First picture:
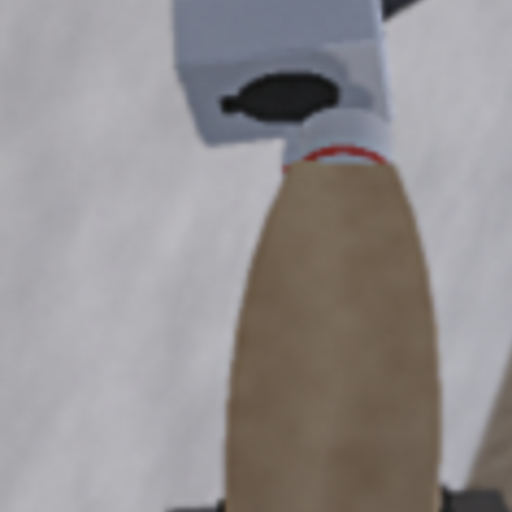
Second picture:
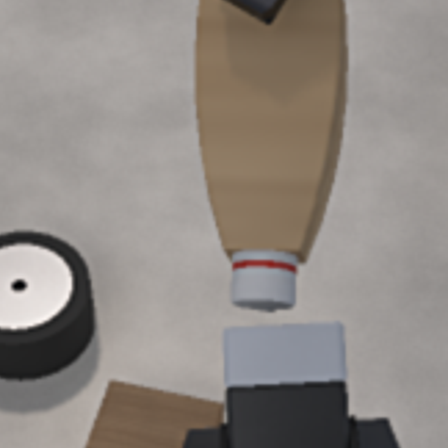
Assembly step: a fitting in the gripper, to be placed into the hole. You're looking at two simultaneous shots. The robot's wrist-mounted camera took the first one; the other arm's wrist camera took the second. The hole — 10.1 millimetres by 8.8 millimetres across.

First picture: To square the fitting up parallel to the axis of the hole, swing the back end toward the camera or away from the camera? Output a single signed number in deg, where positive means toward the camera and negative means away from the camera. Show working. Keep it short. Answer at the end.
If it were straight, the fitting would be seen about 61° from end-on
It's seen about 56° from end-on
Its back end leans 61 - 56 = 5° toward the camera, so its leading end points away from the camera
Answer: -5
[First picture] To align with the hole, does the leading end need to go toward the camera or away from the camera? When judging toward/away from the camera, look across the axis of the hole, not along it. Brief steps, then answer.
The first picture: leading end at [346, 132], hole at [288, 98]
The second picture: leading end at [262, 305], hole at [283, 327]
Let g be the gap along the axis, d the offset away from the first picture's camera, and s the offset to the right in the first picture
s ≈ 4.5 mm
In the first picture it looks 3.2 mm out along the axis: 0.87 g + 0.5 d - 0.01 s = 3.2
In the second picture it looks -2.3 mm across the axis (right is positive): -1.0 d - 0.07 s = -2.3
Solving: g = 2.6 mm, d = 2.0 mm
Answer: Toward
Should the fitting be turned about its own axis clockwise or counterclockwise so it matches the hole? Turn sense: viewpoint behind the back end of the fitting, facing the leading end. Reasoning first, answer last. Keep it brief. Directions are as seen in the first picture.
Across its leading end, its midline runs from [292, 131] to [400, 133]
Matched to the hole, that would run from [292, 134] to [399, 130]
So it's rolled about 5° clockwise
Answer: Counterclockwise
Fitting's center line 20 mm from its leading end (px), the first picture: [340, 343]
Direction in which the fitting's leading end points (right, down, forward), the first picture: [0.00, -0.87, 0.49]
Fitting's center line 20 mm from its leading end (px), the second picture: [270, 143]
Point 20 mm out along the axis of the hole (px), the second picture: [274, 166]
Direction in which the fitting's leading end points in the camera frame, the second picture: [-0.03, 0.99, -0.17]
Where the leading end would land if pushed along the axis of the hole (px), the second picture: [263, 326]
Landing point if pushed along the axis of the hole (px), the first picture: [343, 105]
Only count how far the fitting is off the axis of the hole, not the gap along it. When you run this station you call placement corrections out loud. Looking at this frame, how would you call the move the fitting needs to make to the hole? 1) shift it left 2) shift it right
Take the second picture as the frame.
2
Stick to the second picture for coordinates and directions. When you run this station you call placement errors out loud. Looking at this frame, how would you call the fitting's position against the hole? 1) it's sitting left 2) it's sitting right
1
